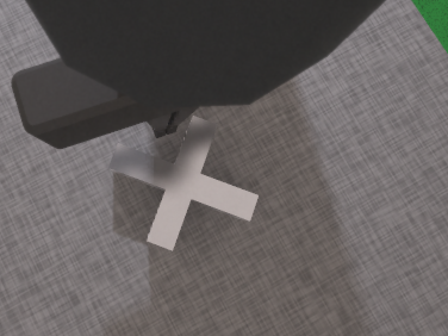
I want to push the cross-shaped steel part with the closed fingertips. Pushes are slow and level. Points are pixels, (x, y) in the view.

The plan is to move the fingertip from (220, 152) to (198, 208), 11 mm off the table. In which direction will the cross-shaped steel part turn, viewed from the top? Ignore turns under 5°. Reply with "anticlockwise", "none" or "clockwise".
clockwise
